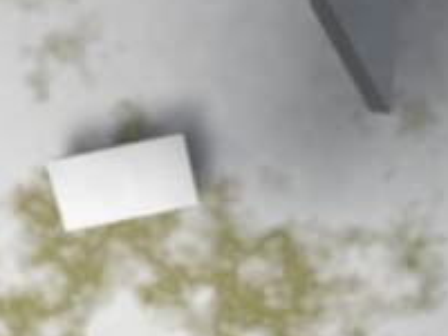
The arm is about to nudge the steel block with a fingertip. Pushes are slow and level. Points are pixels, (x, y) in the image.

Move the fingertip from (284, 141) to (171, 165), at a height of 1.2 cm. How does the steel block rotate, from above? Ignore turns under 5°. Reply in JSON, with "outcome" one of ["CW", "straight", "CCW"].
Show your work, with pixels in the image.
In the image, it goes mostly left.
The center of mass is at (127, 179).
The push's line passes through the center of mass.
Pushing left, through the center of mass, slides it with almost no turn.
Answer: {"outcome": "straight"}
